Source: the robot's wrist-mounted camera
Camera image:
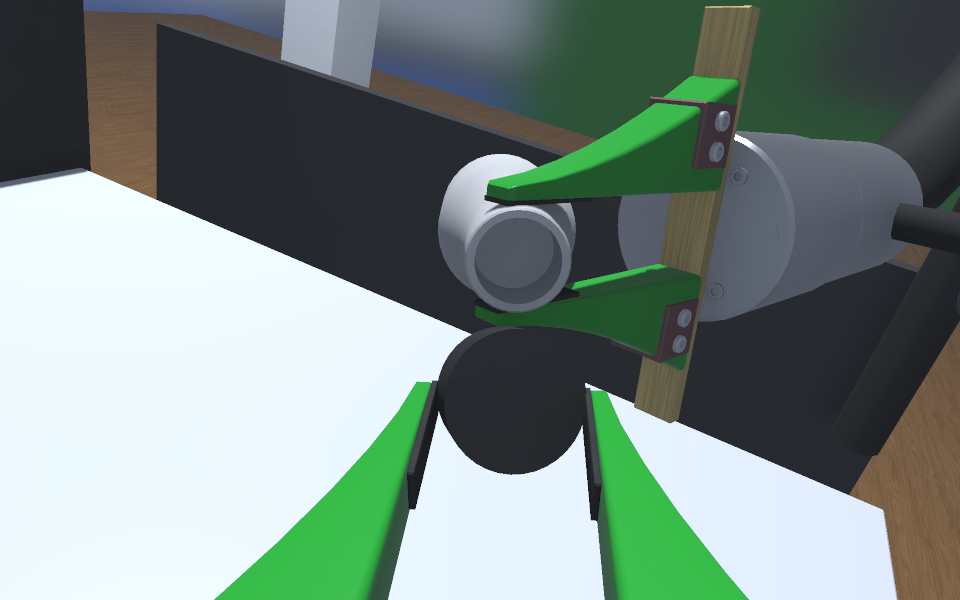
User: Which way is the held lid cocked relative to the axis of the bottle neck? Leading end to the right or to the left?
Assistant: left
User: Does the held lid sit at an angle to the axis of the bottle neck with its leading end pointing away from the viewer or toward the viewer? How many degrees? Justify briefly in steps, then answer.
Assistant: Leading end at (502, 392)
10 mm back along its center line: (512, 399)
If it were straight, that would be at (505, 412)
The difference has a component of 10.2 px toward the viewer
At about 4.73 px/mm, that's 10.2 / 4.73 = 2.2 mm
Its rear end leans asin(2.2 / 10) = 13° that way, so its leading end points away from the viewer
Final answer: away, 13°
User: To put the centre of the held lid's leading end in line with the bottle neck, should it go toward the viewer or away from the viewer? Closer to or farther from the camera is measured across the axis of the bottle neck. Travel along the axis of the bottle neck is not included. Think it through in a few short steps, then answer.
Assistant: Leading end at (502, 392), bottle neck at (518, 261)
Gap along the axis ≈ 5.0 mm
Pushed straight on, it lands at (501, 383)
Its miss has a component of 114.9 px away from the viewer
Scale that way ≈ 4.51 px/mm
Offset = 114.9 / 4.51 = 25.5 mm
Final answer: toward
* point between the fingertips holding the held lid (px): (510, 399)
